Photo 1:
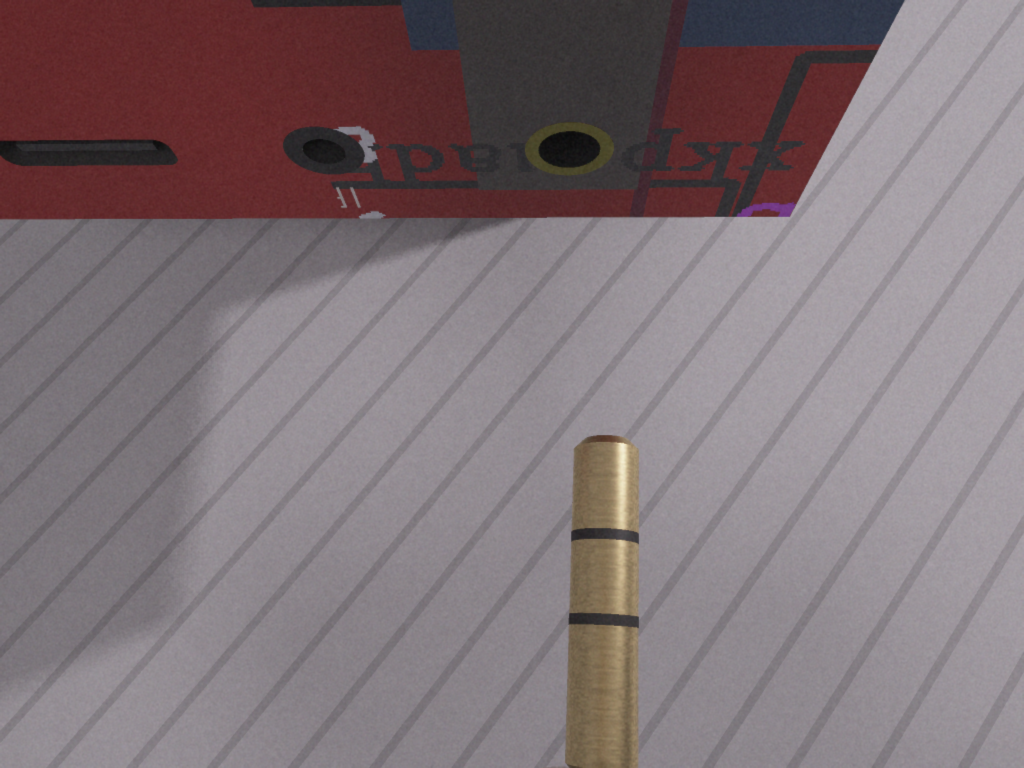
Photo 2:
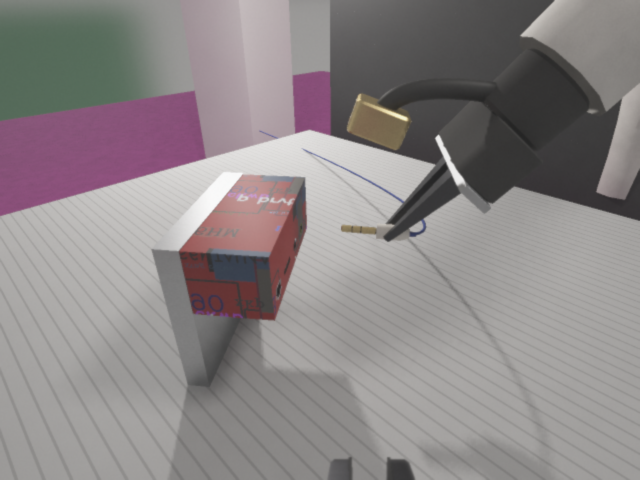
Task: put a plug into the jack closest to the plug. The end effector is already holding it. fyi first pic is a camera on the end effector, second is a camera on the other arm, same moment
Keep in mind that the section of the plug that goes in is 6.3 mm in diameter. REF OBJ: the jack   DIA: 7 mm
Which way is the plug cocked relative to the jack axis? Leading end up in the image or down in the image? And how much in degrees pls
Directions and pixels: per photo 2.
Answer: Up, 2°
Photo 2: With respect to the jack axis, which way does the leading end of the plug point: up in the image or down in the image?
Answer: Up
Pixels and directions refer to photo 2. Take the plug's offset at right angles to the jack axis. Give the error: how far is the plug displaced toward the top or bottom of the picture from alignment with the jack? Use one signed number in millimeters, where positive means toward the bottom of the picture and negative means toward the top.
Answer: -2 mm
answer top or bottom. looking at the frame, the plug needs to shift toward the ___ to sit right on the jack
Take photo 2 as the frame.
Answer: bottom
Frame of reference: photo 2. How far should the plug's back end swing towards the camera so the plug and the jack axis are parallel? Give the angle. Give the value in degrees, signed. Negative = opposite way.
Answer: -1
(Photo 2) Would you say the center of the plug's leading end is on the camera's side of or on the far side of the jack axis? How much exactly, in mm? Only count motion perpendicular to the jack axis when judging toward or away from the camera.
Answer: Far side, 3 mm
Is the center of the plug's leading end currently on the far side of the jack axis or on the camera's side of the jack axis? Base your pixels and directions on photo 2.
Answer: Far side
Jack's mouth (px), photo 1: [569, 149]
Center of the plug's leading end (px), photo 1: [606, 440]
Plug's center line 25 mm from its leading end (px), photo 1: [602, 714]
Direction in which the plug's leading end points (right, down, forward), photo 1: [0.05, -0.95, 0.31]
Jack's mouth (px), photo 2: [301, 228]
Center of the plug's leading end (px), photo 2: [341, 228]
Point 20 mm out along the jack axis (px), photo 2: [324, 230]
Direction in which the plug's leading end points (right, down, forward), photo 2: [-0.99, -0.09, 0.13]
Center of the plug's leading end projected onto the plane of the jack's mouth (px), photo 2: [301, 225]
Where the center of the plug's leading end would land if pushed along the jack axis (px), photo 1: [601, 145]
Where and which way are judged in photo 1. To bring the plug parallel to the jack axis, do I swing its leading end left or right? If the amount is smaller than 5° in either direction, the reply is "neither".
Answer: neither
